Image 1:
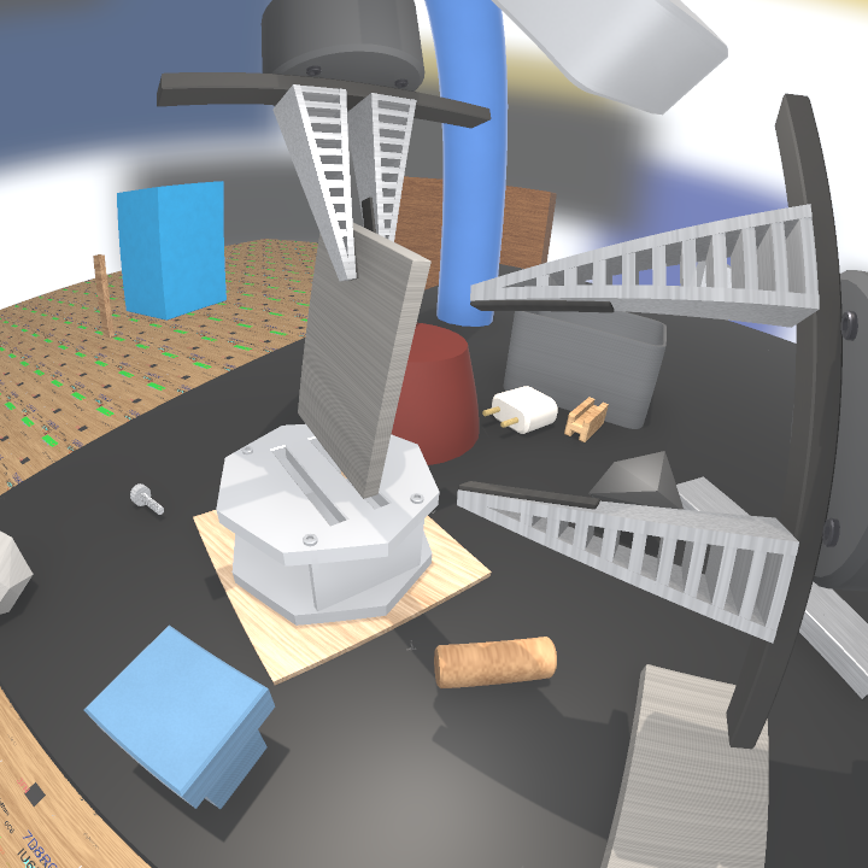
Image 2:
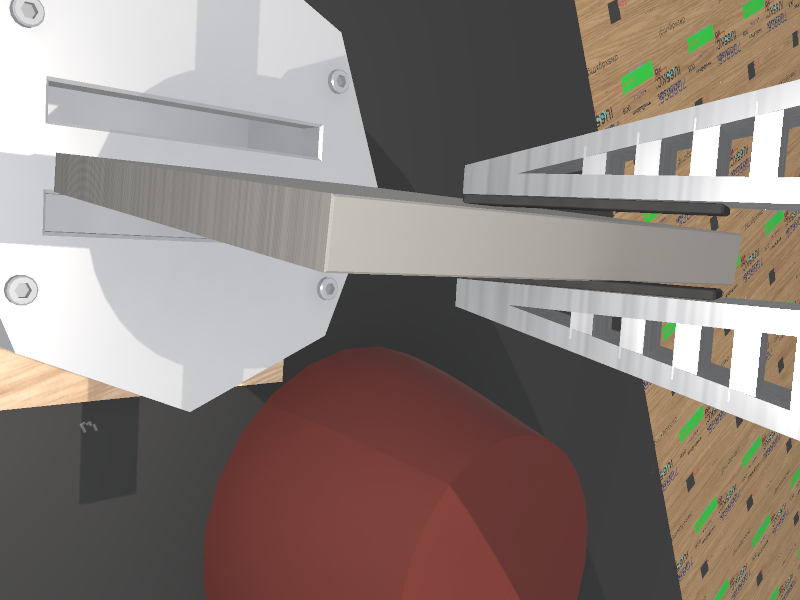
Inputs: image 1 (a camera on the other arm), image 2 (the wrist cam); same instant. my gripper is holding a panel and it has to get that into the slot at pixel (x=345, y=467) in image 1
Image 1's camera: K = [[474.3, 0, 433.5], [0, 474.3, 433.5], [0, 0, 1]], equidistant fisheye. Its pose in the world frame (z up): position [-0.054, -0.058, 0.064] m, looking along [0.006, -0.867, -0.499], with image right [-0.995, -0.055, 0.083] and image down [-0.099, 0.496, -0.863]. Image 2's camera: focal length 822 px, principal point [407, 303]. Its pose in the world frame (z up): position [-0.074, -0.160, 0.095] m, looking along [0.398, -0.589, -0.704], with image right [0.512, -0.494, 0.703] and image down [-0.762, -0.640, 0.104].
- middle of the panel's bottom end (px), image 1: [333, 450]
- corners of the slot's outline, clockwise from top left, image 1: [309, 438], [321, 435], [389, 502], [375, 508]
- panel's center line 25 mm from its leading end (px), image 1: [340, 399]
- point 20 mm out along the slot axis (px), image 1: [344, 428]
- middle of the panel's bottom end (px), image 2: [222, 188]
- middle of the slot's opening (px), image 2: [198, 221]
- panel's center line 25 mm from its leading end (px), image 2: [283, 198]
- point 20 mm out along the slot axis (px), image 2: [254, 225]
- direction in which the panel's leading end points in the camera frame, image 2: [-0.59, -0.18, 0.79]
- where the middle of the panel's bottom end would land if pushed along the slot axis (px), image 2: [189, 187]
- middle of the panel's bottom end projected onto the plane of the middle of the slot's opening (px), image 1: [334, 474]

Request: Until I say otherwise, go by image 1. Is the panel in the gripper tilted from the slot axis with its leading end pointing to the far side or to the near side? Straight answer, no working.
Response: far side

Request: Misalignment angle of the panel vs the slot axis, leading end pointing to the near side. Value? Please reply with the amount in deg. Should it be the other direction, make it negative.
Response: -5

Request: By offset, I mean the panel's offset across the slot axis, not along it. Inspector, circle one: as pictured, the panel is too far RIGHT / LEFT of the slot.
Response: Left

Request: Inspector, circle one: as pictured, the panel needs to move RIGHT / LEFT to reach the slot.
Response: Right

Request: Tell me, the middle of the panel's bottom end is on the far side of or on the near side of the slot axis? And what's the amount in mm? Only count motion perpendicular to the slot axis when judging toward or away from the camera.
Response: 5.3 mm to the near side

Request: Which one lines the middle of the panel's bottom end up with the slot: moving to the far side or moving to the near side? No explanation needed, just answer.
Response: far side

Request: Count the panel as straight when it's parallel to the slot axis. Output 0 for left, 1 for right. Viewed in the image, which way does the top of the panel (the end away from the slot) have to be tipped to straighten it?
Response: 0

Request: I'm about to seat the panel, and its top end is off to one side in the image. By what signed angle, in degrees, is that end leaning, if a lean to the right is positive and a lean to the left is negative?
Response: 8°

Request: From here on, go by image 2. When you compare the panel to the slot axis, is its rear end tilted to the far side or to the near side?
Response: near side

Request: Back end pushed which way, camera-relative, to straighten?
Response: Away from the camera.
